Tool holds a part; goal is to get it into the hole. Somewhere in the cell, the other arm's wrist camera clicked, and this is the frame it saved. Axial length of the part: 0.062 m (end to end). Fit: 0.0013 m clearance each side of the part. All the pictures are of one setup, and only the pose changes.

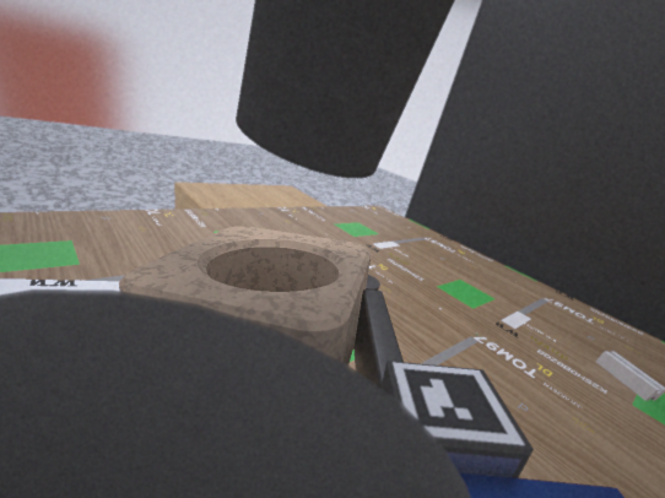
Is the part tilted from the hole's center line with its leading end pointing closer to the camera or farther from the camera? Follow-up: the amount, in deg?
16 degrees farther

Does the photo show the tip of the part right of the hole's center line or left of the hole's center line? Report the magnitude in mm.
7 mm right

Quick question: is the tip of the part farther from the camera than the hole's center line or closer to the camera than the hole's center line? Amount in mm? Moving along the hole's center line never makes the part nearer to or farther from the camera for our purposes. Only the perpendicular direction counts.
3 mm closer

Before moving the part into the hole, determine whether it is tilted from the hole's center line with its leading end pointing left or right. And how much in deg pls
13 degrees left
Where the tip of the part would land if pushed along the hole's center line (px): [300, 265]
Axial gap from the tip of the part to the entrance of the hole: 30 mm

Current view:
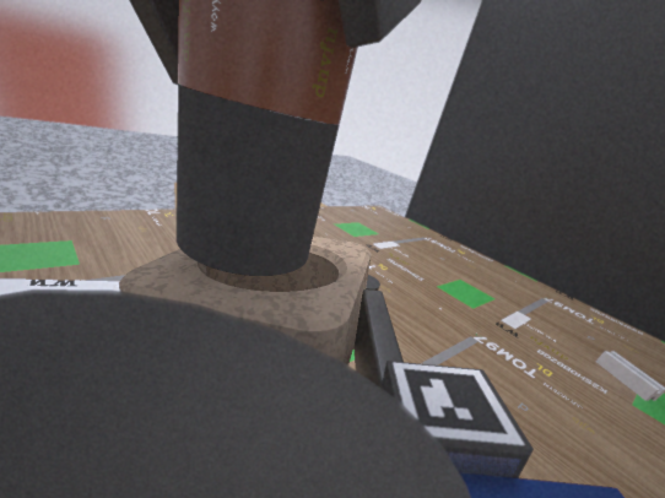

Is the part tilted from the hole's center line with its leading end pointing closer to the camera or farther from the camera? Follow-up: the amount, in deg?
6 degrees farther

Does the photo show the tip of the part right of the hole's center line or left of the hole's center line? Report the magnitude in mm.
8 mm left

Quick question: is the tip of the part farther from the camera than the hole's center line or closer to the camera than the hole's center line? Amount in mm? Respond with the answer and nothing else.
1 mm closer

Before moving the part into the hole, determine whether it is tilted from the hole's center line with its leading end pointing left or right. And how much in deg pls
7 degrees left
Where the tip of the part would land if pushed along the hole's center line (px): [245, 261]
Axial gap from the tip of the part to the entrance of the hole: 5 mm

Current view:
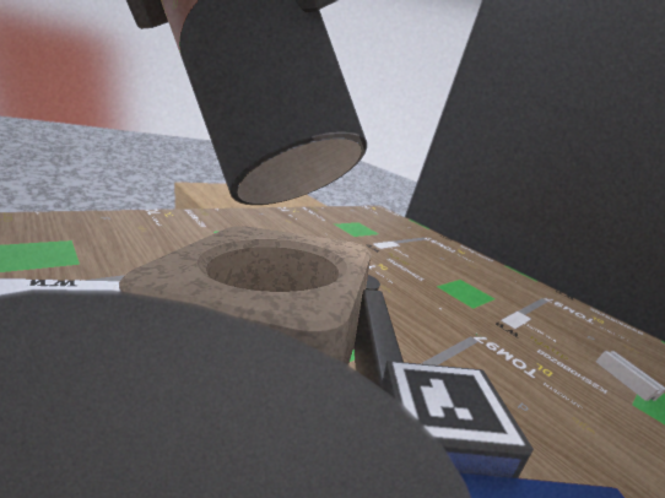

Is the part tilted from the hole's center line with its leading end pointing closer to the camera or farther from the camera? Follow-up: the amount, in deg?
28 degrees closer

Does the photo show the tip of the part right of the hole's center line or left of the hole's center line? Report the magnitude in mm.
5 mm right

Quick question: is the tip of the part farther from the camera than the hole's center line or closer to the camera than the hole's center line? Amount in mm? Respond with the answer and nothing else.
5 mm closer

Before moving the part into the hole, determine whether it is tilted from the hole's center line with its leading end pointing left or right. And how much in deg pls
22 degrees right
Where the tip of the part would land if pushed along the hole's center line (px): [294, 267]
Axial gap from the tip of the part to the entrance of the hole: 23 mm

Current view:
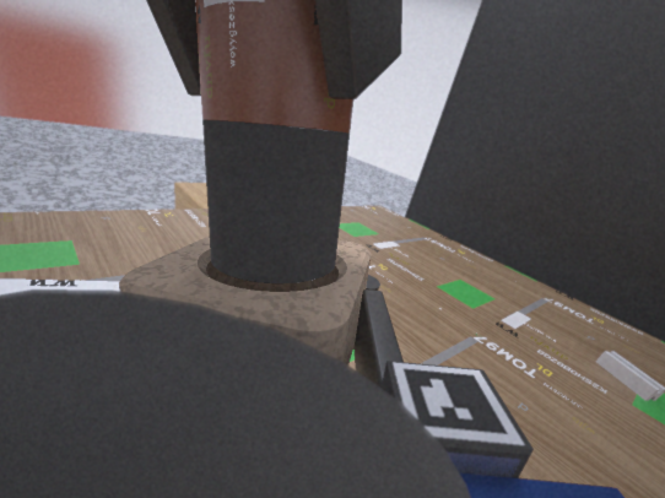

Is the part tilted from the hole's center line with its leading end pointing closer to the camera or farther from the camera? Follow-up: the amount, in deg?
0 degrees

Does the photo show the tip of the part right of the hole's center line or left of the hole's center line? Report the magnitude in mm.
0 mm

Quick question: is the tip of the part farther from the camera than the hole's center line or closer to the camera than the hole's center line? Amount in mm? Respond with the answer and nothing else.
0 mm

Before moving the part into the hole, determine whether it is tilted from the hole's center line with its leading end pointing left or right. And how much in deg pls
0 degrees
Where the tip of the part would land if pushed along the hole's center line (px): [274, 260]
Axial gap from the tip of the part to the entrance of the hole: 0 mm
